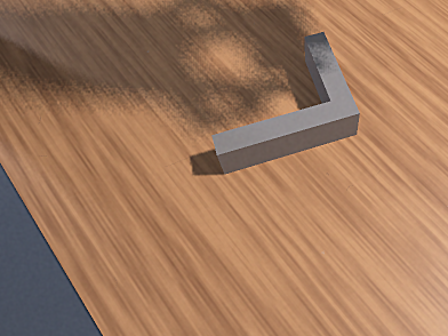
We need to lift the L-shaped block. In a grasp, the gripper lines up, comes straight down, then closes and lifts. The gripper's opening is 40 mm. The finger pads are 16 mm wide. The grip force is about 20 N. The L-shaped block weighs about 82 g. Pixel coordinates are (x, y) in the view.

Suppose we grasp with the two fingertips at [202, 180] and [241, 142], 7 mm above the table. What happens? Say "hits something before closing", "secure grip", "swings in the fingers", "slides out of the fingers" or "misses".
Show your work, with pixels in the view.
Way in: a finger hits the L-shaped block at [239, 127].
Answer: hits something before closing
